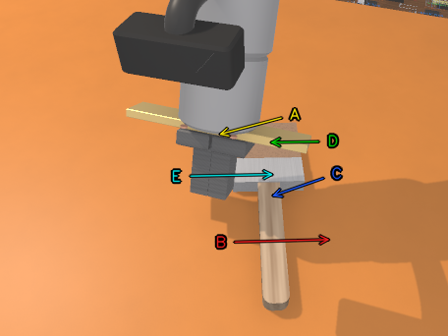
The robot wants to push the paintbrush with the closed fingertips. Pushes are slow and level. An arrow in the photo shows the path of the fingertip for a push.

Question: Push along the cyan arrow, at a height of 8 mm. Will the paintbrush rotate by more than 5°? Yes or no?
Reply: Yes
